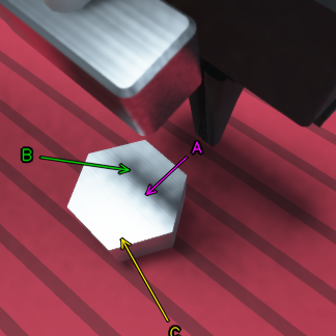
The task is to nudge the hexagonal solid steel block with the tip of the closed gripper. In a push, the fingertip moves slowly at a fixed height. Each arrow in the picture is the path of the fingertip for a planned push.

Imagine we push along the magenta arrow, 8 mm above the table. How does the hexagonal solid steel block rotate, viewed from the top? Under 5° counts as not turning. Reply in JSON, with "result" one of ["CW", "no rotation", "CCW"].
{"result": "no rotation"}
